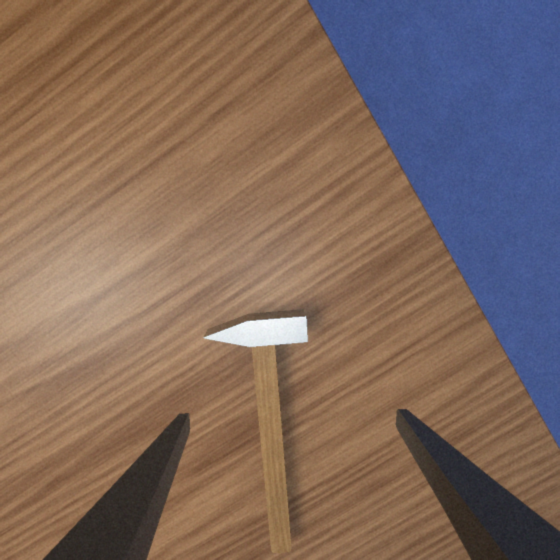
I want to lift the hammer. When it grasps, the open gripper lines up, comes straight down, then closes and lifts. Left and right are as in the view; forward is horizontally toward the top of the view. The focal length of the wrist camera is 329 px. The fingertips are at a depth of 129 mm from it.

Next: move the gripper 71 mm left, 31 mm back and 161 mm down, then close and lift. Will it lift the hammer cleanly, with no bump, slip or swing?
No.
